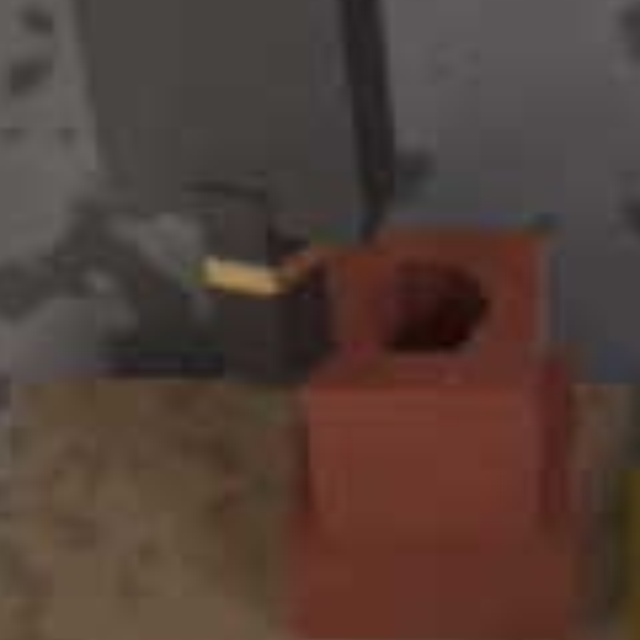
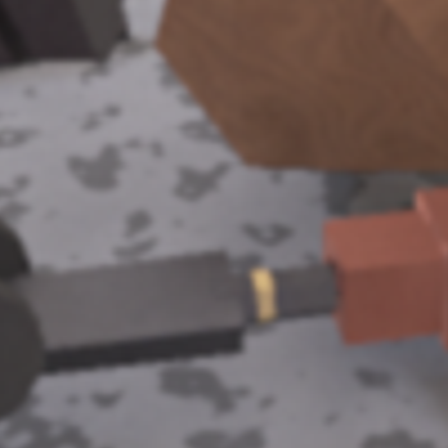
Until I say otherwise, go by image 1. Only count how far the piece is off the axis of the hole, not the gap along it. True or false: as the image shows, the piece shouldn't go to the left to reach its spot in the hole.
True

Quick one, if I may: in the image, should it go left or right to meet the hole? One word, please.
right

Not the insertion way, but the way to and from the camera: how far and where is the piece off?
3 mm too close to the camera

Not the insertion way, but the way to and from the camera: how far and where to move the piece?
3 mm farther from the camera

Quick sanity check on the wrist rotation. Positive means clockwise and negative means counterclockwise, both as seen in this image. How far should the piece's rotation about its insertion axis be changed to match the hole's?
-13°
